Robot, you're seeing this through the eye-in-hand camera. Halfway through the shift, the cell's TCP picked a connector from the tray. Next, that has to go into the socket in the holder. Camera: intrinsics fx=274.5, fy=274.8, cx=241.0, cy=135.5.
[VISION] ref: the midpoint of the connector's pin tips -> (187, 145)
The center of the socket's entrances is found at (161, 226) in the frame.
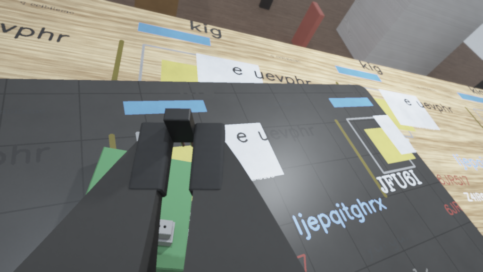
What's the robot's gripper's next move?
Swing the connector's top 16° to the right and 14° away from the viewer, pivoting on its bottom. Shift the connector 0.6 mm toward the viewer. Then guide it straight in.
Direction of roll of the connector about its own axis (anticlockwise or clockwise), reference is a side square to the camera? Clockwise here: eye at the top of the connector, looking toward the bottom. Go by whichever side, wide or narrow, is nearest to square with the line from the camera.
clockwise
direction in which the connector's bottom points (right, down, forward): [-0.02, 0.47, 0.88]
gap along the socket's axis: 83.3 mm
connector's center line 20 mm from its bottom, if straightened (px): (199, 109)
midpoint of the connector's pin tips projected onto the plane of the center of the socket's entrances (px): (161, 225)
